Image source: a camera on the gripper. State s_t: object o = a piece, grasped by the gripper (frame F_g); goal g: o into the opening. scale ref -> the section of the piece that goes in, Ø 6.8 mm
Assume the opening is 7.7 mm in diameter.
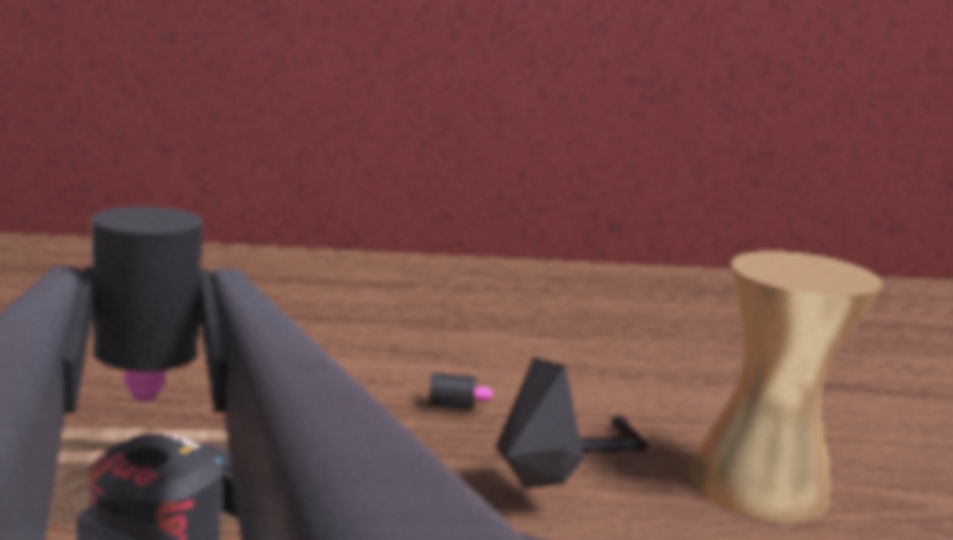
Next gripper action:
It's lined up and straight, so slide it straight in.

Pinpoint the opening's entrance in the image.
(146, 457)

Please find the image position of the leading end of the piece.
(144, 397)

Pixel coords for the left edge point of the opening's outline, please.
(123, 457)

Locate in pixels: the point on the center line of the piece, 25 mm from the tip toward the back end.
(147, 248)

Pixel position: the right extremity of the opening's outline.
(170, 456)

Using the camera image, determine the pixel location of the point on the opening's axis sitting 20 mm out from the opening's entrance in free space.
(148, 343)

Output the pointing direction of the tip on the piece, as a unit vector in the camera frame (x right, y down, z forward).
[-0.05, 0.95, 0.32]

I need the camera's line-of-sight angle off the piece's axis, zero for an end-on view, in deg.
66.2 degrees

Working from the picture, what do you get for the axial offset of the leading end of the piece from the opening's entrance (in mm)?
10.7 mm

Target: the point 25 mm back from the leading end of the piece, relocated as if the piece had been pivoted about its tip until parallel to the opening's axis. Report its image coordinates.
(146, 248)

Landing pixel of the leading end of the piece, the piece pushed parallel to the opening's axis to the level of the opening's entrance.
(144, 457)

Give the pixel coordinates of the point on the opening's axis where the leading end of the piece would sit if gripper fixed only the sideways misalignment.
(147, 397)

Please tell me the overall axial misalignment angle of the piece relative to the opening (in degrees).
0.3 degrees
